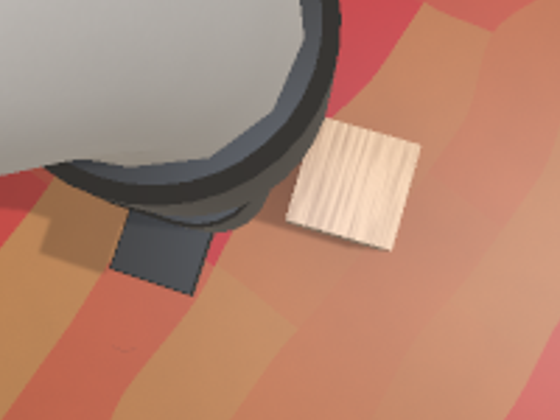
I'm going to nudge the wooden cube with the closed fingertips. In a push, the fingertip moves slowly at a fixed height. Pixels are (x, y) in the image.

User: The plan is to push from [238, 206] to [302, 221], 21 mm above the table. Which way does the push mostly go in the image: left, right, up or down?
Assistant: right

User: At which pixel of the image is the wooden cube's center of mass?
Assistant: [351, 186]

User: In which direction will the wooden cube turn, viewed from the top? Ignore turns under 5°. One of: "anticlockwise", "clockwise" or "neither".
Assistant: anticlockwise
